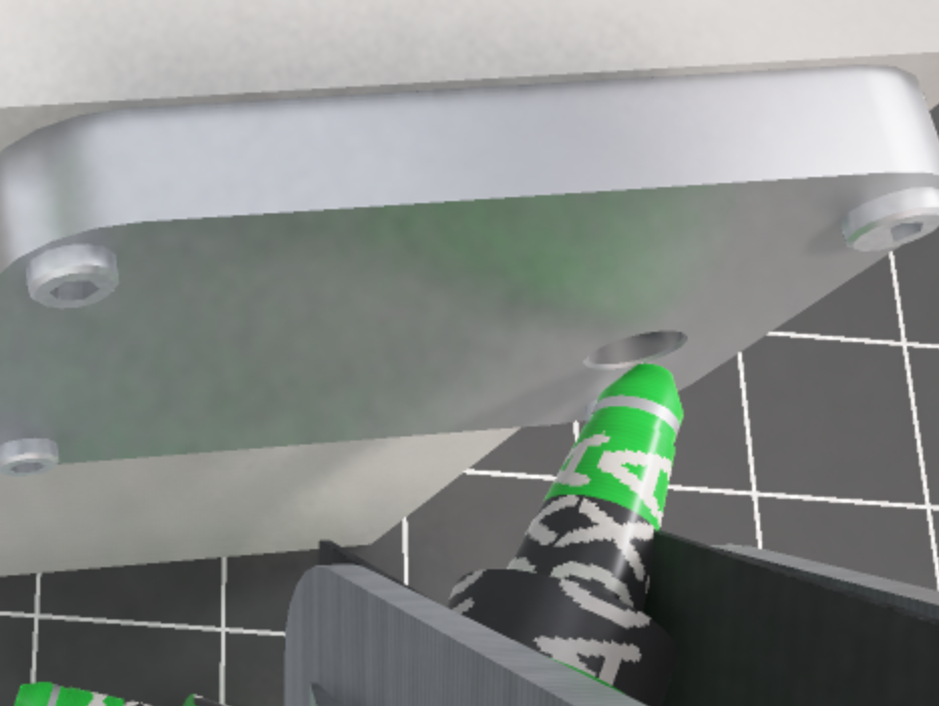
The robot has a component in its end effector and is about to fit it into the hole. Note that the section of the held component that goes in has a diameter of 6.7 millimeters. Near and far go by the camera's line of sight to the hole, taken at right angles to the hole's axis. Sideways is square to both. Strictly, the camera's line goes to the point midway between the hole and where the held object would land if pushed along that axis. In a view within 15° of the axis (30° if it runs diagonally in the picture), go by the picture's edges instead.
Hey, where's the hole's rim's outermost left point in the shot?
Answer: [588, 362]
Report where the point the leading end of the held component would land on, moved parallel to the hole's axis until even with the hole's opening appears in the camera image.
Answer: [643, 344]
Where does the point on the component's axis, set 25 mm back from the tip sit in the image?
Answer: [559, 629]
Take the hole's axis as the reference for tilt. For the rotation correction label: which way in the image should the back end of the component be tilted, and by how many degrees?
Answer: Right, 26°
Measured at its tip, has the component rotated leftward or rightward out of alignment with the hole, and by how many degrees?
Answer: Rightward, 26°
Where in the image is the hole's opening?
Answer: [635, 350]
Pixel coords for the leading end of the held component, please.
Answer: [651, 374]
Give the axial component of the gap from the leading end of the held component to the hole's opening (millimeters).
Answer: 2.9 mm
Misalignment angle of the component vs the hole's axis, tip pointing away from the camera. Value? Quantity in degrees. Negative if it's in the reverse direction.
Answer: +20
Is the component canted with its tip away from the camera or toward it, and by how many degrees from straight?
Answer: Tip away from the camera, 20°
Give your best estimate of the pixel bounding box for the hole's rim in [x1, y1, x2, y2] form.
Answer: [588, 332, 683, 367]
